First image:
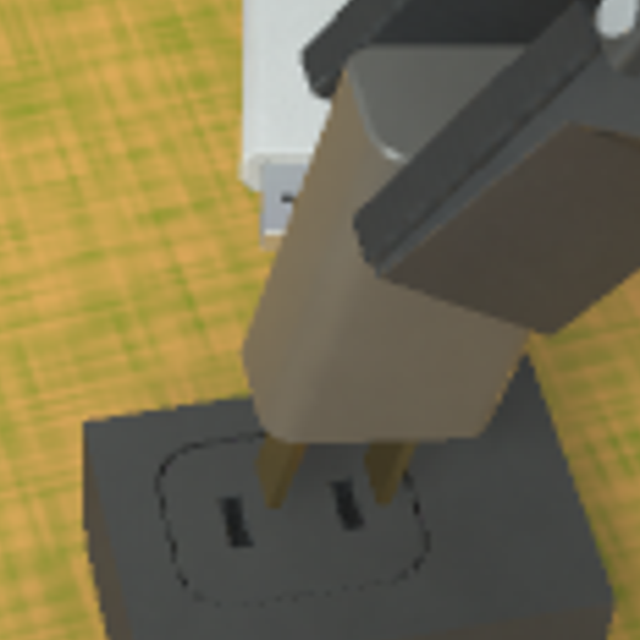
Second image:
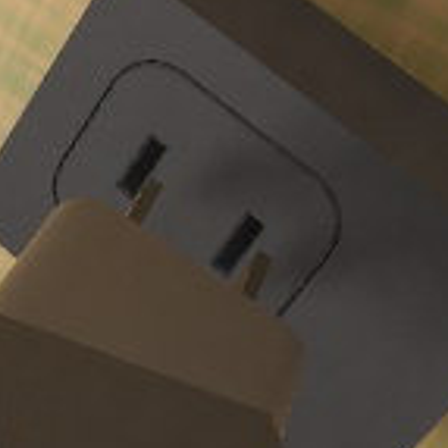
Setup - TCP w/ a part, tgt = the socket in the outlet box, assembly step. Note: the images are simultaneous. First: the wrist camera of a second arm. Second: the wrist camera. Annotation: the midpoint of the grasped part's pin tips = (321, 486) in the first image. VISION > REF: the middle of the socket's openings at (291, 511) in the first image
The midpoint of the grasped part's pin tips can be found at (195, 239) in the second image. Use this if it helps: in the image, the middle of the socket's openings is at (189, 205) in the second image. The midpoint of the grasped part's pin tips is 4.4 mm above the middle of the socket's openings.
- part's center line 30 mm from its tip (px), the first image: (395, 313)
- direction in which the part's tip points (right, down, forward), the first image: [-0.22, 0.61, 0.76]
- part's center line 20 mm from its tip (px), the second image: (147, 332)
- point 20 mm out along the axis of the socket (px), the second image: (106, 265)
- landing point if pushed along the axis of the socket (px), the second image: (211, 226)
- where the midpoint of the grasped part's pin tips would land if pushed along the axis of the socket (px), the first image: (319, 508)
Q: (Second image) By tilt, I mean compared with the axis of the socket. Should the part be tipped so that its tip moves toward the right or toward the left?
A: Its tip should move toward the right.
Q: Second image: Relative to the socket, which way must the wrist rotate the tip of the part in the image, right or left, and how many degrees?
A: Right, 10 degrees
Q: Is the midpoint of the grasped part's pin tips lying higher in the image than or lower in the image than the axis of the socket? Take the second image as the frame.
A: lower
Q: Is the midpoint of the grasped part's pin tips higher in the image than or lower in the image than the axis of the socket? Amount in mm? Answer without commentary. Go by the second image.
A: lower, 2 mm
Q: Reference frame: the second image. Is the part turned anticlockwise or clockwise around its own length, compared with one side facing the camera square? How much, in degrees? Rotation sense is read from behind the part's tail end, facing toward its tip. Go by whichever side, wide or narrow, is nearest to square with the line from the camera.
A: clockwise, 8°
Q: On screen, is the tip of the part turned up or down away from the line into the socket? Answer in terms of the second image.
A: up
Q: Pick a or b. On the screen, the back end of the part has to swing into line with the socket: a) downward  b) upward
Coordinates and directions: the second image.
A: b
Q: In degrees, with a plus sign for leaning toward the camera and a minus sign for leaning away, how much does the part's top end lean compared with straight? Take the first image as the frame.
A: -3°
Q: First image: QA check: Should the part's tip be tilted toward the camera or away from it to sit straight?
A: The tip should be tilted 3° away from the camera.
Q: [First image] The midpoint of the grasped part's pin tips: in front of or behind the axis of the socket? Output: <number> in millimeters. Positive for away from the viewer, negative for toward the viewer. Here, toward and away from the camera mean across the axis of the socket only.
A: 1
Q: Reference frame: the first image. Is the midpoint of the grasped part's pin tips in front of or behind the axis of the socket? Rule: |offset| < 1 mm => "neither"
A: neither
